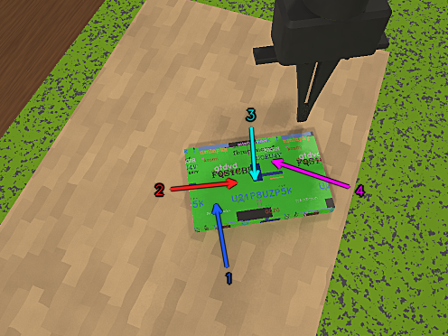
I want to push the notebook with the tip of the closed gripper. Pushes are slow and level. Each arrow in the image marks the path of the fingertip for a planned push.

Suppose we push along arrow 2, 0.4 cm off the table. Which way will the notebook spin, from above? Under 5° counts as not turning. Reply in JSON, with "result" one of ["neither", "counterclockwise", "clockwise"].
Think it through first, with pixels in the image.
The push goes from (171, 189) to (235, 182).
In the image, it goes mostly right.
The center of mass is at (256, 179).
The push's line passes through the center of mass.
Pushing right, through the center of mass, slides it with almost no turn.
Answer: {"result": "neither"}
